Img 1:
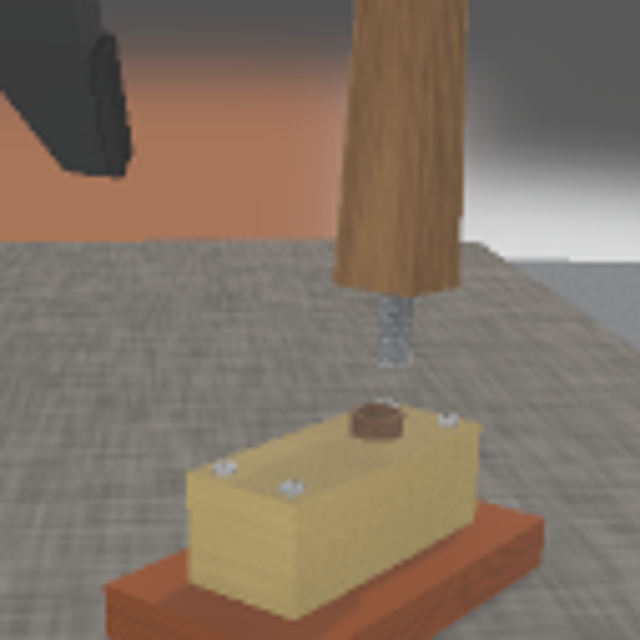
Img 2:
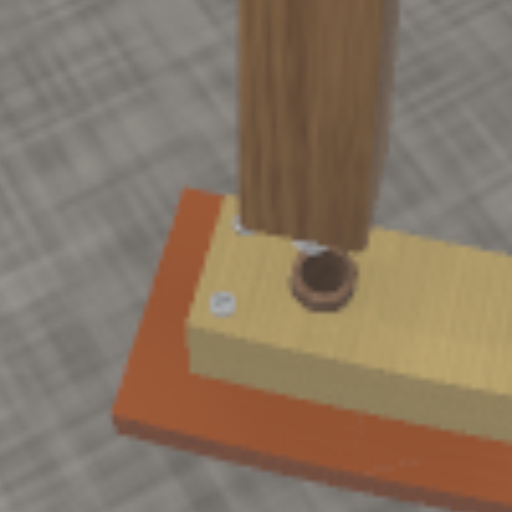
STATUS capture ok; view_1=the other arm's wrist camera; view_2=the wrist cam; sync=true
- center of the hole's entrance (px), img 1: (377,411)
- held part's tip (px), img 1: (392,363)
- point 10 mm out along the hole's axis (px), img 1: (379,368)
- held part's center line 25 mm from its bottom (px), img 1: (398,253)
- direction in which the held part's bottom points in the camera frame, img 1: [-0.05, 0.96, 0.28]
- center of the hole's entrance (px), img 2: (324,271)
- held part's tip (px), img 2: (312,234)
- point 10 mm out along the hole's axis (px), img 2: (328,247)
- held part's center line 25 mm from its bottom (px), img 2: (315,162)
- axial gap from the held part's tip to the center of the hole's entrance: 11 mm
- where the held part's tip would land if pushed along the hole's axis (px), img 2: (308,261)
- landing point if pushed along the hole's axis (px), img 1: (390,409)
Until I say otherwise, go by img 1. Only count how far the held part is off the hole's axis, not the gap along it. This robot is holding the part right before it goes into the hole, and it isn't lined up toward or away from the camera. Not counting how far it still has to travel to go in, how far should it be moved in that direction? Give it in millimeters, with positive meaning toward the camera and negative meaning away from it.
+2 mm
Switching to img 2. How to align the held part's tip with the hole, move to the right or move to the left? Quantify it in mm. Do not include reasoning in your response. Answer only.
3 mm right
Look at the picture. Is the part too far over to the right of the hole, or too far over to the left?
left
